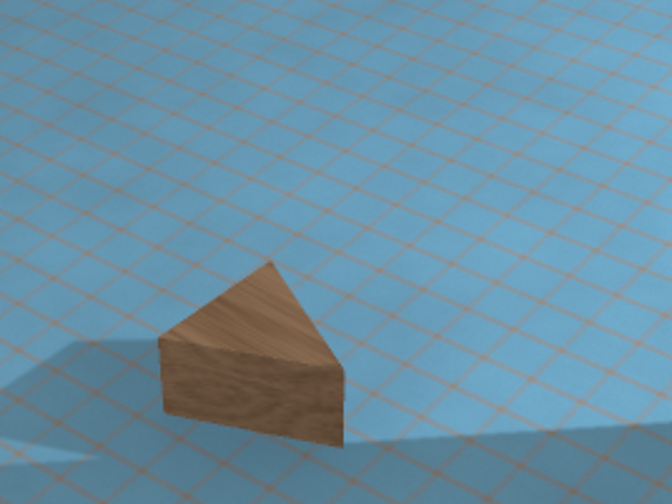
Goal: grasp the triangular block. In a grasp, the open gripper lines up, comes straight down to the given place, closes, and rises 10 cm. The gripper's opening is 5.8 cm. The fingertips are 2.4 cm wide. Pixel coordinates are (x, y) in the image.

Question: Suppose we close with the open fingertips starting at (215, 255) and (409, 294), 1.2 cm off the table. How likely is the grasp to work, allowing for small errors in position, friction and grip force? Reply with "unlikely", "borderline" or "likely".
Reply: unlikely
